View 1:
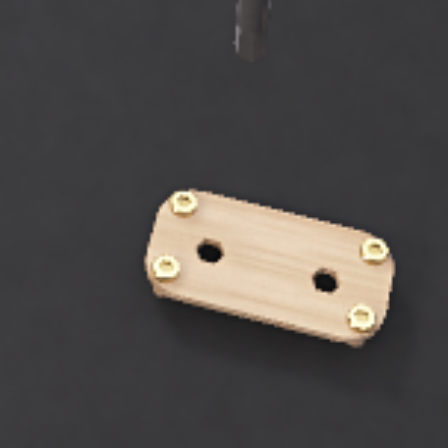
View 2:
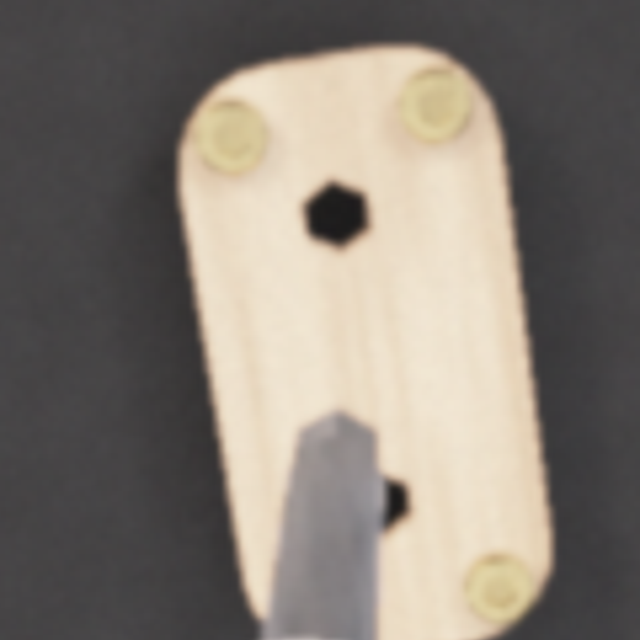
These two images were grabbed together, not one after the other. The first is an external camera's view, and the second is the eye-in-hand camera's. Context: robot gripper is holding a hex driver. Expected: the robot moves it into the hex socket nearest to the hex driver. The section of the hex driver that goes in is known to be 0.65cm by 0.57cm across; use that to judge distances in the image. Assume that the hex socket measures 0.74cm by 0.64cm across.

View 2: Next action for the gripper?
Tilt the hex driver's back end 3 degrees toward the bottom of the picture, pivoting on its leading end. Twist it 9 degrees counterclockwise, as seen from its back end. Move the hex driver 0.07 cm right. Then slide it straight in.
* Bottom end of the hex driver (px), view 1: (249, 50)
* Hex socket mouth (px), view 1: (210, 250)
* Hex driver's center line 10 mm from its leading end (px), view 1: (252, 20)
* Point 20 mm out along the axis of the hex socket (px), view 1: (218, 206)
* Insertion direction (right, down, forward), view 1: [-0.06, 0.64, 0.76]
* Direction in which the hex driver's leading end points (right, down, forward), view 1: [0.00, 0.64, 0.77]
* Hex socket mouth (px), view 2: (336, 217)
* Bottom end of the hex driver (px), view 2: (337, 451)
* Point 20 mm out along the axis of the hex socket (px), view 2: (338, 263)
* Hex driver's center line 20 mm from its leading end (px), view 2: (331, 521)
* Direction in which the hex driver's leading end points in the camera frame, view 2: [0.05, -0.33, 0.94]
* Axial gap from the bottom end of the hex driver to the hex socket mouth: 8.10 cm
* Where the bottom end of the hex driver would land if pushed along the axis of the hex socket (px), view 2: (329, 218)
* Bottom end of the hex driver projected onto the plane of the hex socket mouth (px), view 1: (209, 253)

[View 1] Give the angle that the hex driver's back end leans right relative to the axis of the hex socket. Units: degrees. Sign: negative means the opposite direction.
-3
